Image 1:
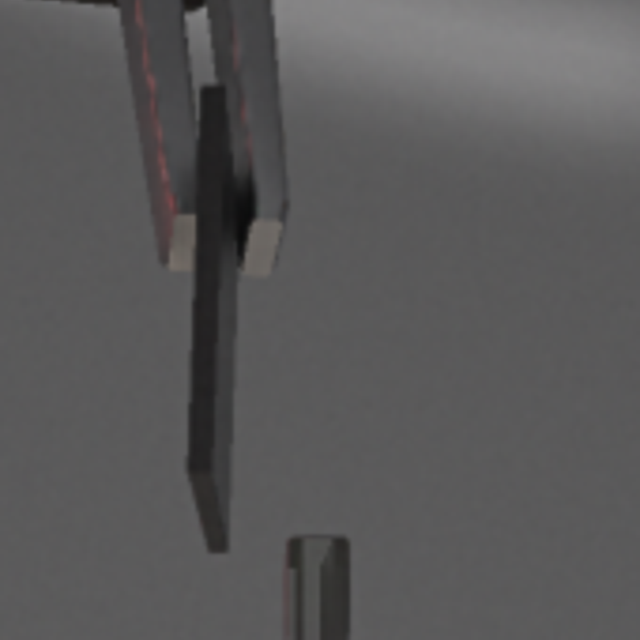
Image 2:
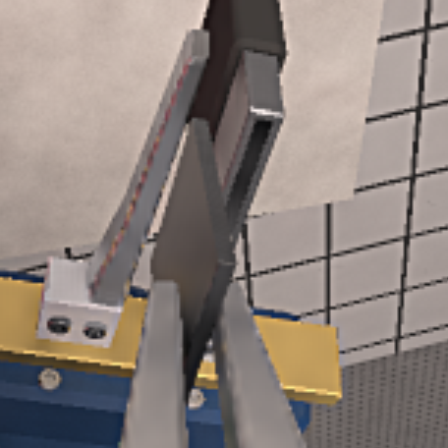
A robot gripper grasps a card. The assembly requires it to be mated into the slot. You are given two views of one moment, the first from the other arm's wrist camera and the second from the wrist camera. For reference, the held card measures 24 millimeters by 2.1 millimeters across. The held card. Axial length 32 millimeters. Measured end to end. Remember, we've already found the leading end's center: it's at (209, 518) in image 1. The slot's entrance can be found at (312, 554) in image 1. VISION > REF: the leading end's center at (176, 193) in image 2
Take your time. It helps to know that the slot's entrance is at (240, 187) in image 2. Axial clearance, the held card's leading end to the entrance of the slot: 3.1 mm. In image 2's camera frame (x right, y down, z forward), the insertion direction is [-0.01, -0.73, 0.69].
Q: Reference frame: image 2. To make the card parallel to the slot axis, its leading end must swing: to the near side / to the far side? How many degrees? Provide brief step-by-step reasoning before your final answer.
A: Leading end at (176, 193)
30 mm back along its center line: (197, 334)
If it were straight, that would be at (179, 360)
The difference has a component of 22.7 px to the near side
At about 5.54 px/mm, that's 22.7 / 5.54 = 4.1 mm
Its rear end leans asin(4.1 / 30) = 8° that way, so its leading end points to the far side
So: Near side, 8°

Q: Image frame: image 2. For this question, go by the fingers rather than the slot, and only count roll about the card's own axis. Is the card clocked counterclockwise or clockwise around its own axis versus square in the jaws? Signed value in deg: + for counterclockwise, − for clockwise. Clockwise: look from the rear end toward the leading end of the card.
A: -13

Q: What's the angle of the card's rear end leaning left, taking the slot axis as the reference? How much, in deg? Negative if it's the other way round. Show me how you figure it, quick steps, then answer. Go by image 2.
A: Leading end at (176, 193)
30 mm back along its center line: (197, 334)
If it were straight, that would be at (179, 360)
The difference has a component of 19.4 px right
At about 8.54 px/mm, that's 19.4 / 8.54 = 2.3 mm
Its rear end leans asin(2.3 / 30) = 4° that way, so its leading end points left
So: -4

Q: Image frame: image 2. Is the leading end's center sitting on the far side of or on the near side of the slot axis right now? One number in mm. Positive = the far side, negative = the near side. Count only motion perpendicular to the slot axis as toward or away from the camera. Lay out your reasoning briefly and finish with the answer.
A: Image 2: leading end at (176, 193), slot at (240, 187)
Image 1: leading end at (209, 518), slot at (312, 554)
Let g be the gap along the axis, d the offset away from image 2's camera, and s the offset to the right in image 2
s ≈ -8.9 mm
In image 2 it looks 0.0 mm out along the axis: 0.65 g + 0.75 d + 0.04 s = 0.0
In image 1 it looks 3.2 mm out along the axis: 0.99 g + 0.1 d - 0.03 s = 3.2
Solving: g = 3.2 mm, d = -2.3 mm
So: -2.3
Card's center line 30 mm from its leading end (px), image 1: (221, 187)
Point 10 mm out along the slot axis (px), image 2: (244, 236)
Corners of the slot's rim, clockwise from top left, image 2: (256, 118), (273, 121), (226, 249), (211, 246)
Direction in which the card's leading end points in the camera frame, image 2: [-0.08, -0.62, 0.78]
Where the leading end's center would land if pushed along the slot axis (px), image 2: (176, 179)
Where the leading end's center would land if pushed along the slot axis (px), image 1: (209, 553)

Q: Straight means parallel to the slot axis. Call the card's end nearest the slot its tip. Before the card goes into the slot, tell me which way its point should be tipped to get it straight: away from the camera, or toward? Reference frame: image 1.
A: Away
